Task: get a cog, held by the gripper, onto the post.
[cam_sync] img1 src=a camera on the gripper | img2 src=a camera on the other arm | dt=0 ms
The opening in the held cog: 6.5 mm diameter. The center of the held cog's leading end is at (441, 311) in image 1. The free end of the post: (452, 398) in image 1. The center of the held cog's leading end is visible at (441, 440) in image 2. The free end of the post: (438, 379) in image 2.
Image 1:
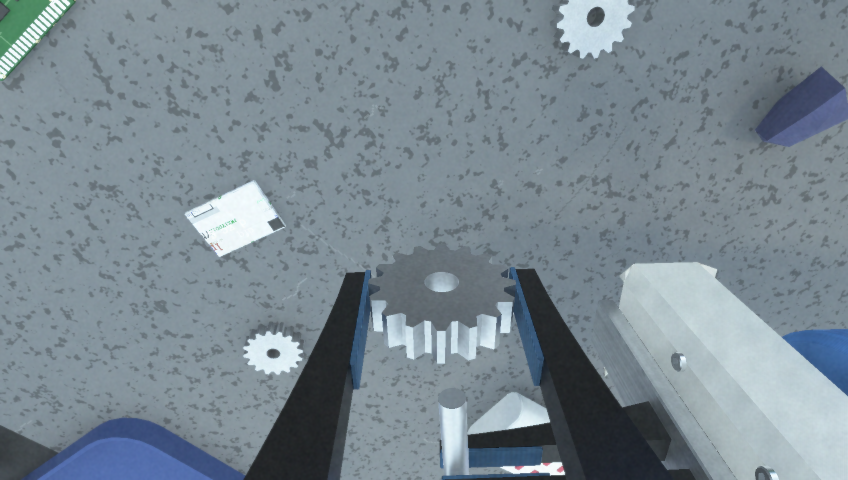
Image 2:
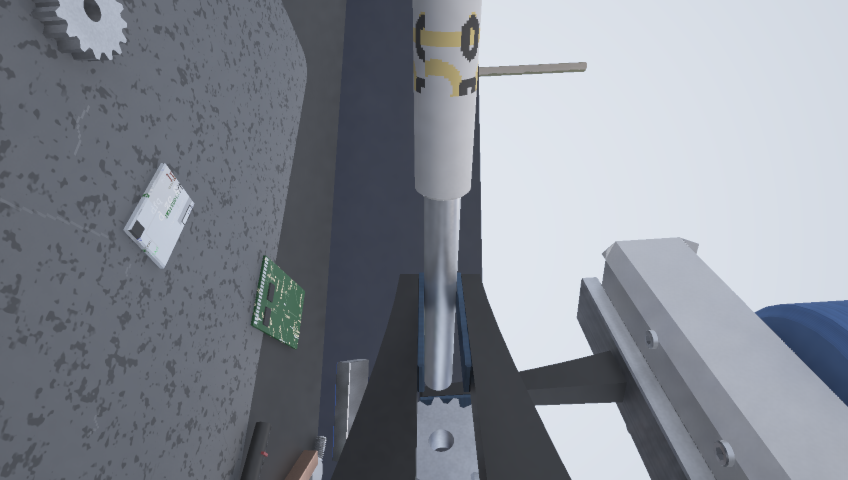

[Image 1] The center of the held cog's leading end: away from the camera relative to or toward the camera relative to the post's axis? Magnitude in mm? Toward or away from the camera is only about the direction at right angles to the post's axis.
toward, 1.3 mm
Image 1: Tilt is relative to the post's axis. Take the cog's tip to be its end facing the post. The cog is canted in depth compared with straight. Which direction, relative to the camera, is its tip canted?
Away from the camera
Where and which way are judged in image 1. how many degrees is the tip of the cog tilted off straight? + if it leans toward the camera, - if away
-3.8°
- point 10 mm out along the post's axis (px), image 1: (449, 363)
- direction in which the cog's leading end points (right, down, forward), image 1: [0.02, 0.86, 0.50]
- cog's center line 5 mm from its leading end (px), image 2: (442, 452)
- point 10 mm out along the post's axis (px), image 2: (437, 407)
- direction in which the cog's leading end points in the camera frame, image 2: [-0.07, -0.86, -0.50]
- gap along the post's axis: 24.2 mm
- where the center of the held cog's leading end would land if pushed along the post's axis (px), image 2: (443, 375)
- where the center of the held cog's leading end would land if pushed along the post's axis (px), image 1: (447, 402)
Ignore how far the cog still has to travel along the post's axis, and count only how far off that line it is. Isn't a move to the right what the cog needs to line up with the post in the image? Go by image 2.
No
